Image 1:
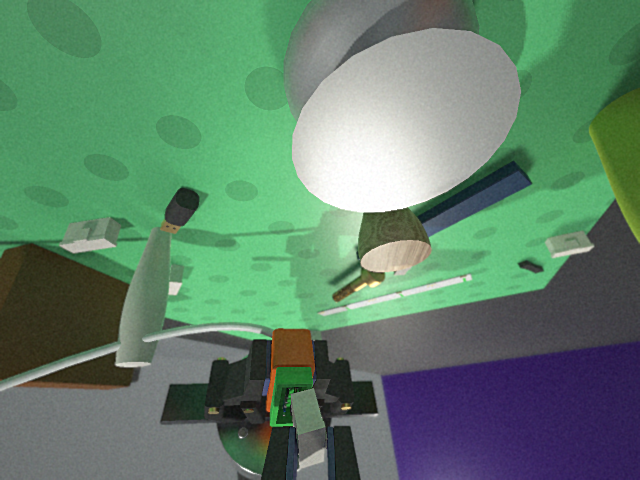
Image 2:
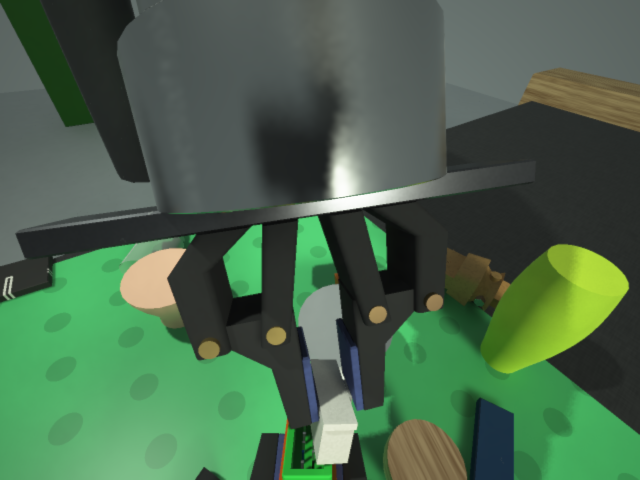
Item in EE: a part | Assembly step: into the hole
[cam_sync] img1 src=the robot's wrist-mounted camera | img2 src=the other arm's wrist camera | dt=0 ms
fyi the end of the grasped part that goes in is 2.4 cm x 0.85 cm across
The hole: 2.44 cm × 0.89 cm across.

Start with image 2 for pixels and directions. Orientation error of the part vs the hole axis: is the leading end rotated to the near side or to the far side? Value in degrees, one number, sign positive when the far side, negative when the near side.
0

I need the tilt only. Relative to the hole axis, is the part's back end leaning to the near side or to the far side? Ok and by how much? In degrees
0°

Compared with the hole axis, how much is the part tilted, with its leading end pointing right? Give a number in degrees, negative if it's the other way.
-8

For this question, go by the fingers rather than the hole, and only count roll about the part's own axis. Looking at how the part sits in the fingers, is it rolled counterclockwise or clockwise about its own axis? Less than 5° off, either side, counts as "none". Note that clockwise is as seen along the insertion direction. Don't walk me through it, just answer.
none

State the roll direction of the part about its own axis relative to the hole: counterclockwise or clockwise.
Counterclockwise

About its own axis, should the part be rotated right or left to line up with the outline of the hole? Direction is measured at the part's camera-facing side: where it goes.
Left

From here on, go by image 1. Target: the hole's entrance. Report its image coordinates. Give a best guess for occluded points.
x=290, y=406

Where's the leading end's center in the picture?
x=302, y=408

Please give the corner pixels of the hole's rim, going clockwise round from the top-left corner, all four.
x=282, y=387, x=306, y=386, x=297, y=423, x=275, y=424

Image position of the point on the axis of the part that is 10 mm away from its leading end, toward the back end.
x=309, y=436

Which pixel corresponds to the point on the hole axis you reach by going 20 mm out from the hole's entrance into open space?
x=293, y=468

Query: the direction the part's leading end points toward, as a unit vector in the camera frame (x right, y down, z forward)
[-0.27, -0.52, 0.81]

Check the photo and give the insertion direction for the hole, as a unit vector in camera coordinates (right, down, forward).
[-0.13, -0.52, 0.84]

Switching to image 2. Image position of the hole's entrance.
x=308, y=429

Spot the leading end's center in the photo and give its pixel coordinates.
x=324, y=426

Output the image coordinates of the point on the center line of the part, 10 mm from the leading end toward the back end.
x=328, y=399

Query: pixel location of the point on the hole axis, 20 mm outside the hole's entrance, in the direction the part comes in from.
x=308, y=373

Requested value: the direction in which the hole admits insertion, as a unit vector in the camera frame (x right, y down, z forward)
[0.00, 0.97, 0.24]

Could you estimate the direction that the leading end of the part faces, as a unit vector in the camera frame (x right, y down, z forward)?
[-0.14, 0.96, 0.24]

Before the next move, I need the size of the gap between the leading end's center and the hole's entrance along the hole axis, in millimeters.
0.9

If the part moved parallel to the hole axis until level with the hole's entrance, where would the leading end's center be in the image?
x=324, y=428

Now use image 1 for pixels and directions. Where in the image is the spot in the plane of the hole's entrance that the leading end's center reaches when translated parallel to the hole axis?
x=302, y=405

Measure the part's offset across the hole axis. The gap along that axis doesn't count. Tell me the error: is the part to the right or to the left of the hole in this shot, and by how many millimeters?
To the right, 4.6 millimeters

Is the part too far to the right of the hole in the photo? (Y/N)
Y
